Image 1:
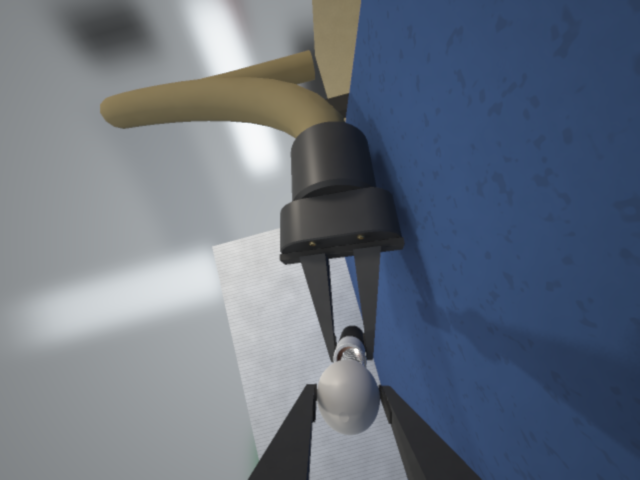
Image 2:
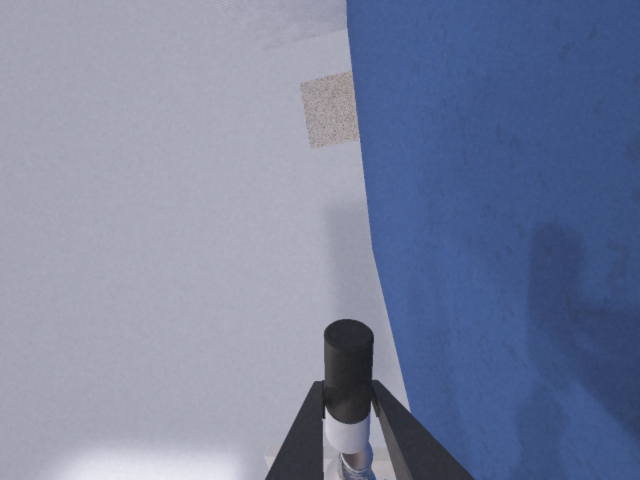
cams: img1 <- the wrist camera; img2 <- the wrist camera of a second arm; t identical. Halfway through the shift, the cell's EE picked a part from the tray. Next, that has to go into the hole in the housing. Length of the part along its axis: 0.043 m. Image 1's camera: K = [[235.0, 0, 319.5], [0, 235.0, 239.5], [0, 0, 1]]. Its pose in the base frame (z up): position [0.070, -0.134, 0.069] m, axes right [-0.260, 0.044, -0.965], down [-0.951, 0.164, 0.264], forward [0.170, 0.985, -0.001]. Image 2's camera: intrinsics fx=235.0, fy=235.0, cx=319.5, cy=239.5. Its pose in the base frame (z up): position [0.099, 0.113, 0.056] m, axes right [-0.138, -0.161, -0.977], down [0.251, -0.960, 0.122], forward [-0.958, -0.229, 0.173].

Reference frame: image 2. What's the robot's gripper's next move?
Swing the part's rear end 5° to the right and 5° toward the viewer, pivoting on its leading end. Move the part 3.9 mm to the left and 1.9 mm away from the viewer. Then push it straight in.
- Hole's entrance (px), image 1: (349, 359)
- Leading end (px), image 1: (354, 360)
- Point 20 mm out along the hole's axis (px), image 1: (346, 375)
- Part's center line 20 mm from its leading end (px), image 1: (350, 380)
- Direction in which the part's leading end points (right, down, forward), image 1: [0.23, 0.01, 0.97]
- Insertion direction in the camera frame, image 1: [0.18, 0.13, 0.98]
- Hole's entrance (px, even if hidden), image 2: (347, 429)
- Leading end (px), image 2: (356, 449)
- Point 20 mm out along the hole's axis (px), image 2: (347, 464)
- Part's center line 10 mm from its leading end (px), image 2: (354, 464)
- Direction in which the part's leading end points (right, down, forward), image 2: [0.05, -0.94, -0.35]
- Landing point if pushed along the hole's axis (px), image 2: (356, 435)
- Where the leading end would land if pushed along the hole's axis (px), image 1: (354, 355)
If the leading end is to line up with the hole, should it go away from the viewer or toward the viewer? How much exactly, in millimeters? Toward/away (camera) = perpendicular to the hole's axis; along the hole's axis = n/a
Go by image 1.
3.4 mm away
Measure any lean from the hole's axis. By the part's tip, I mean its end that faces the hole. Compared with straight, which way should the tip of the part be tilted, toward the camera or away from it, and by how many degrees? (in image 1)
Away from the camera, 7°
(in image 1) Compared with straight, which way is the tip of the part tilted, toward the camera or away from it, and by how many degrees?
Toward the camera, 7°
